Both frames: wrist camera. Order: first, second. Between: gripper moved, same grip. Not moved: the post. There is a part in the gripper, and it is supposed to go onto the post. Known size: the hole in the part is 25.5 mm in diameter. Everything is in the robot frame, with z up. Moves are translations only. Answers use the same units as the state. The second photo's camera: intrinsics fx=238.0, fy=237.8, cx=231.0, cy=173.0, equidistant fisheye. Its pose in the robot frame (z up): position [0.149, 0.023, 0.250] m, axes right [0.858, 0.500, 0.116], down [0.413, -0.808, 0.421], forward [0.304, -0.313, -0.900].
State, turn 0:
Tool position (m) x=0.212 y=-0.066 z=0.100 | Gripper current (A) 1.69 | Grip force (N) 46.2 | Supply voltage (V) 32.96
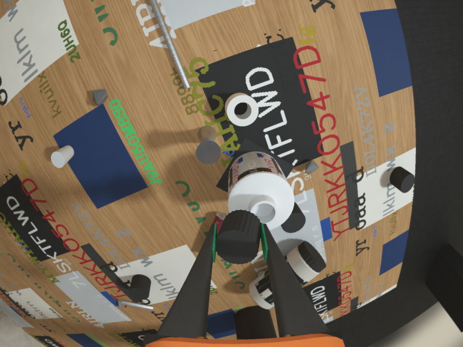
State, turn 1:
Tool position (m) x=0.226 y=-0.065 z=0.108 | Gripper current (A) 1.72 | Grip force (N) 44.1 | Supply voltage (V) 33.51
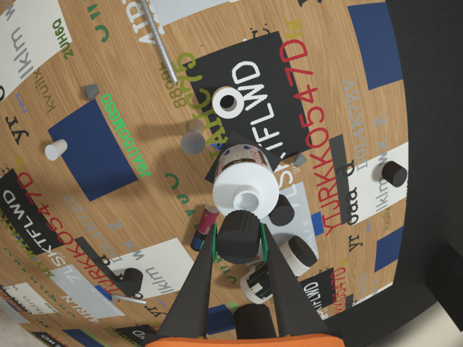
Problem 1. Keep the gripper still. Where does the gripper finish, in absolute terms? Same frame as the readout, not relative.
x=0.226 y=-0.065 z=0.108
